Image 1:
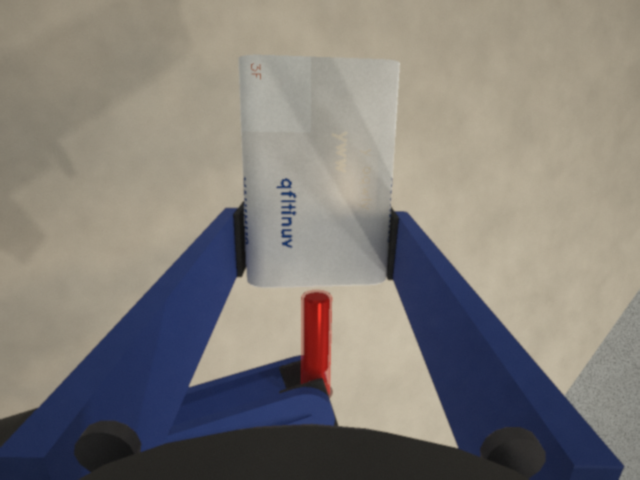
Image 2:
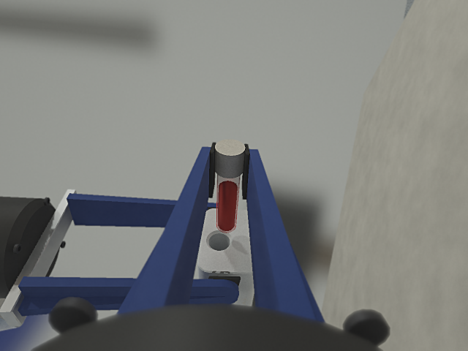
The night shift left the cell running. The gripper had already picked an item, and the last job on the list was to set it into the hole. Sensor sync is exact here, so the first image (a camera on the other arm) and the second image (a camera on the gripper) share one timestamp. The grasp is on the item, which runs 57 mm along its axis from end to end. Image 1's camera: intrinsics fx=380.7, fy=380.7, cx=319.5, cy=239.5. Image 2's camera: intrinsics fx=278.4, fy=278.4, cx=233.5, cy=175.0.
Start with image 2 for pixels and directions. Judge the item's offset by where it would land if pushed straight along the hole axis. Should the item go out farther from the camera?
No
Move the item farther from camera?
No
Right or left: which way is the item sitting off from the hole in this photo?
right
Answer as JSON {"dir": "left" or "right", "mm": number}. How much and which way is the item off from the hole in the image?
{"dir": "right", "mm": 4}
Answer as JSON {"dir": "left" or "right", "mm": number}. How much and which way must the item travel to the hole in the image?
{"dir": "left", "mm": 4}
